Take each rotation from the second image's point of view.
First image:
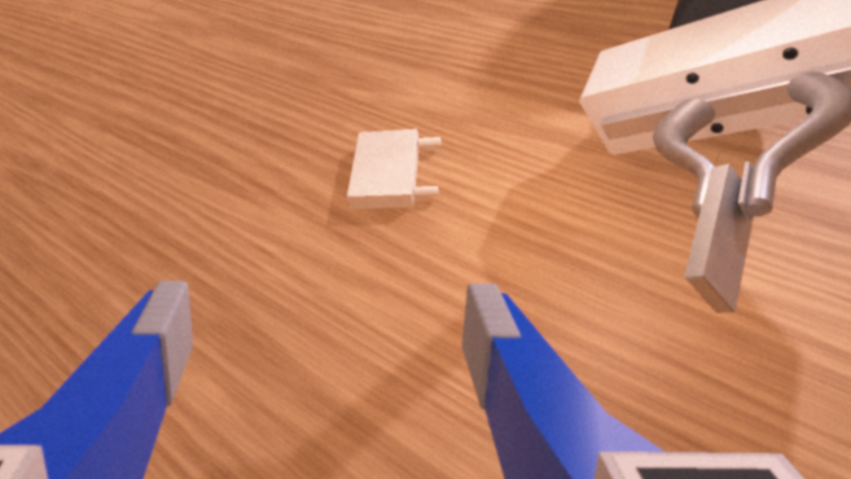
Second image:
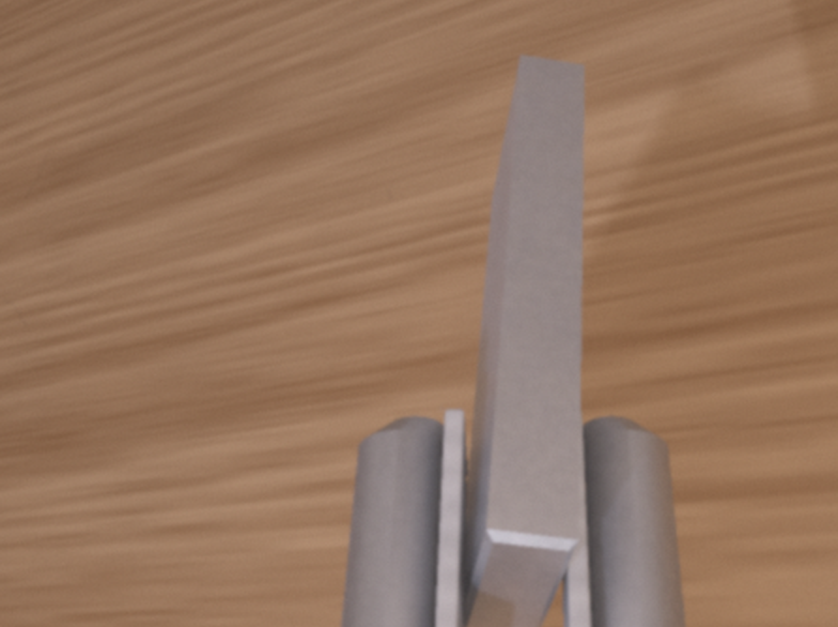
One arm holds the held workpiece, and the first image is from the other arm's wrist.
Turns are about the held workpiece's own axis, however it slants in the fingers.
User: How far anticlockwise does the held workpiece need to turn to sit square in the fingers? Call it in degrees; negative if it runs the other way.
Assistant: 9
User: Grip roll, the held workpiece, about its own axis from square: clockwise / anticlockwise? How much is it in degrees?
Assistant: 9° clockwise
